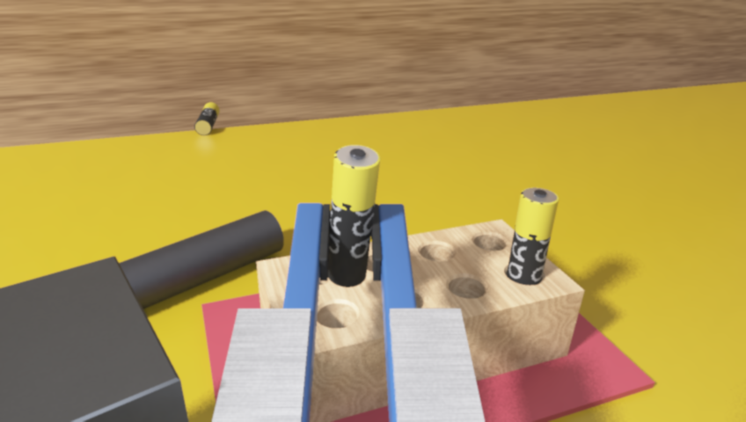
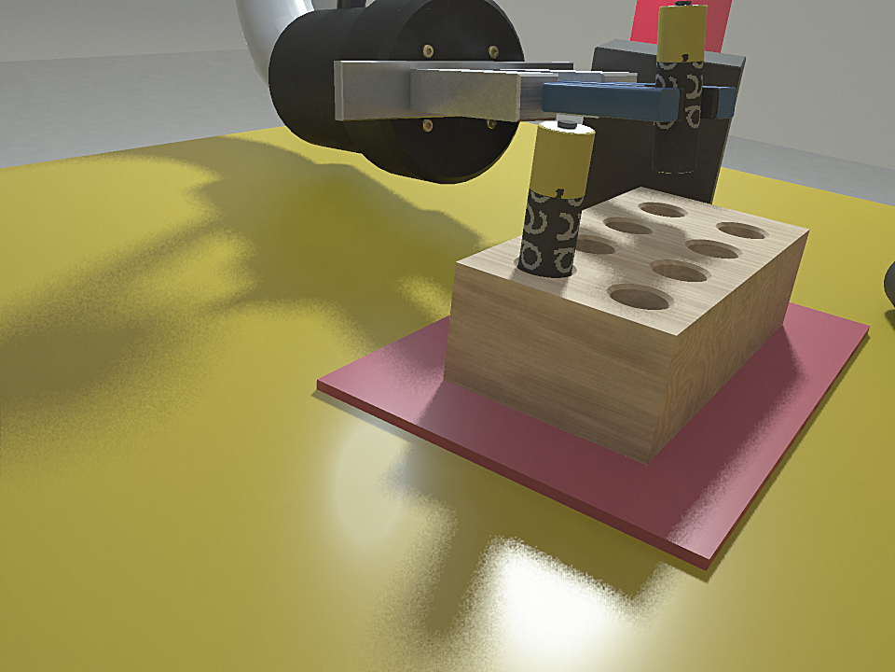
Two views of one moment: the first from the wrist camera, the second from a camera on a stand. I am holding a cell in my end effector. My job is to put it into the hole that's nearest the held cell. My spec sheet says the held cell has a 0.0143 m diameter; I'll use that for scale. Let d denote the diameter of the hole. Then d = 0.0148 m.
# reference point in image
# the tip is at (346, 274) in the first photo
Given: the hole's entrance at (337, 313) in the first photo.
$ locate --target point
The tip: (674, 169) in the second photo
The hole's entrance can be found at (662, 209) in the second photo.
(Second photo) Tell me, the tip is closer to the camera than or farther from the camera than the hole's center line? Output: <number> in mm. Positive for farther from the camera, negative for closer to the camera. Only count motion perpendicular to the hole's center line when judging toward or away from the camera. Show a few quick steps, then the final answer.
The second photo: tip at (674, 169), hole at (662, 209)
The first photo: tip at (346, 274), hole at (337, 313)
Let g be the gap along the axis, d the offset away from the second photo's camera, and s the offset to the right in the second photo
s ≈ 0.9 mm
In the second photo it looks 13.2 mm out along the axis: 0.97 g + 0.25 d = 13.2
In the first photo it looks 3.6 mm across the axis (right is positive): -0.81 d - 0.59 s = 3.6
Solving: g = 14.9 mm, d = -5.1 mm
Final answer: -5.1
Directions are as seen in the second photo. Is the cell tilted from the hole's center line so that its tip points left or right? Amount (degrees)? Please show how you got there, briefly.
Tip at (674, 169)
50 mm back along its center line: (683, 5)
If it were straight, that would be at (708, 6)
The difference has a component of 25.2 px left
At about 3.38 px/mm, that's 25.2 / 3.38 = 7.5 mm
Its back end leans asin(7.5 / 50) = 9° that way, so its tip points right
Final answer: Right, 9°
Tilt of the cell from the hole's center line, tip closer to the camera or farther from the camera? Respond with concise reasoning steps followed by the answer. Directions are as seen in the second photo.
If it were straight, the cell would be seen about 78° from end-on
It's seen about 80° from end-on
Its back end leans 80 - 78 = 2° farther from the camera, so its tip points closer to the camera
Final answer: Closer
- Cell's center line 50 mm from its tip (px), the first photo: (357, 155)
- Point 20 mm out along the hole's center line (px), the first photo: (336, 268)
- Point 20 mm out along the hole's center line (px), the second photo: (675, 150)
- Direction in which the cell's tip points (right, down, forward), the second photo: [0.04, 0.93, 0.35]
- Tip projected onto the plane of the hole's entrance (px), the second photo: (664, 213)
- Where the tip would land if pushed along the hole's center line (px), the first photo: (346, 306)
